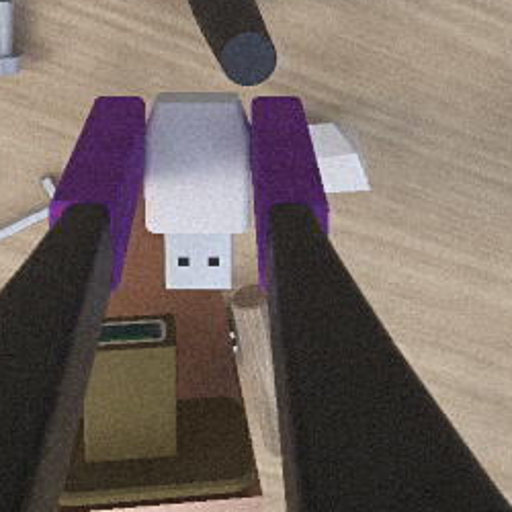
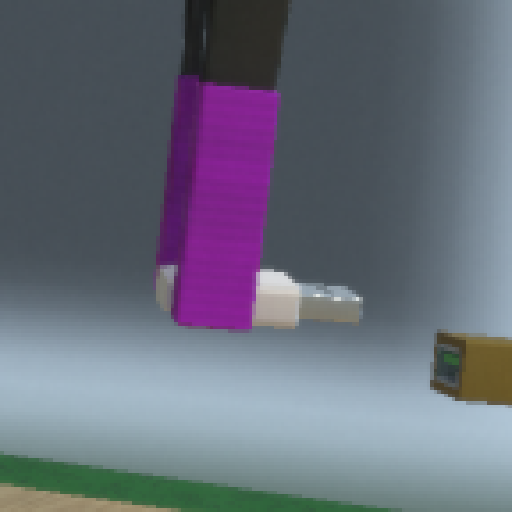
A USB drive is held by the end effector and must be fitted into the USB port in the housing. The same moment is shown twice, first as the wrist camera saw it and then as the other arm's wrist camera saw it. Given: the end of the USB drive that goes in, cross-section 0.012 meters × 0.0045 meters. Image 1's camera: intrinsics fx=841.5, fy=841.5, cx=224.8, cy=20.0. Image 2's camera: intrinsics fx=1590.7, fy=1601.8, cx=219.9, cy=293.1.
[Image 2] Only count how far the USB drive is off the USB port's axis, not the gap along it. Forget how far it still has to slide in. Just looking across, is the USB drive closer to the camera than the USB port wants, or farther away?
farther away
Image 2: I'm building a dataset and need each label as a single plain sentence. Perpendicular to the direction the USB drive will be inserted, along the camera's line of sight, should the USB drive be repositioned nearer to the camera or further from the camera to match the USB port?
It should be repositioned nearer to the camera.
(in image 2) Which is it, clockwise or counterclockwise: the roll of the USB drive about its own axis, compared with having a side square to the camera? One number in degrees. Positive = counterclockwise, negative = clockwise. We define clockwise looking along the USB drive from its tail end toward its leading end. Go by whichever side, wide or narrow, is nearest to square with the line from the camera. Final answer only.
-10
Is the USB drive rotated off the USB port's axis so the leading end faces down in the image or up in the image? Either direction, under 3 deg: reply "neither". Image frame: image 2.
neither
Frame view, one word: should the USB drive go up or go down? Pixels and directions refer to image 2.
down
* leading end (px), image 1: (199, 283)
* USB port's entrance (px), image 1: (129, 332)
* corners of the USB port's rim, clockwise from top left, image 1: (96, 326), (161, 322), (162, 338), (95, 342)
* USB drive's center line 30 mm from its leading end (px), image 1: (197, 129)
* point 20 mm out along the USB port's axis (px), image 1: (126, 239)
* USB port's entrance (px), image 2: (447, 365)
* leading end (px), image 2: (353, 305)
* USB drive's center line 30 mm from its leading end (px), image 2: (193, 291)
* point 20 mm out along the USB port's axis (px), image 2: (338, 355)
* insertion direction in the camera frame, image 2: [0.98, 0.09, 0.16]
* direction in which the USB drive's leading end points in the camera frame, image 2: [0.98, 0.09, 0.17]
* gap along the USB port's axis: 15.0 mm
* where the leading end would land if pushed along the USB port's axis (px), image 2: (432, 312)
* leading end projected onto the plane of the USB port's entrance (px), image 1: (199, 354)
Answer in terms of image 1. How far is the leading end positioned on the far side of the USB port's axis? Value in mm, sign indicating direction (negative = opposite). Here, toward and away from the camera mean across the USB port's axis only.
-7.8
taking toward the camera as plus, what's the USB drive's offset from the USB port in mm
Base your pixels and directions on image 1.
+7.8 mm
